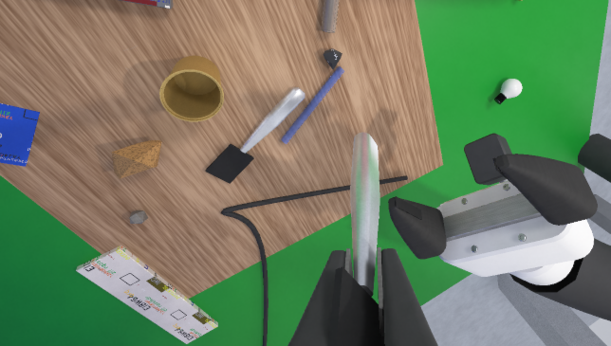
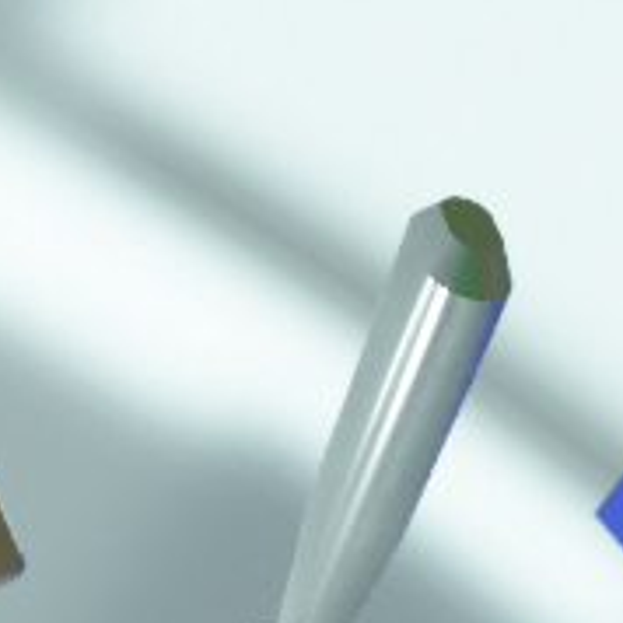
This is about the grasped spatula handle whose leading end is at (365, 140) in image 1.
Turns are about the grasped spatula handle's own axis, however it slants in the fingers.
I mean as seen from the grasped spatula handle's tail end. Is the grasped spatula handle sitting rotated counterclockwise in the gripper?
Yes
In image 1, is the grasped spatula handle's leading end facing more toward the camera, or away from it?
Away
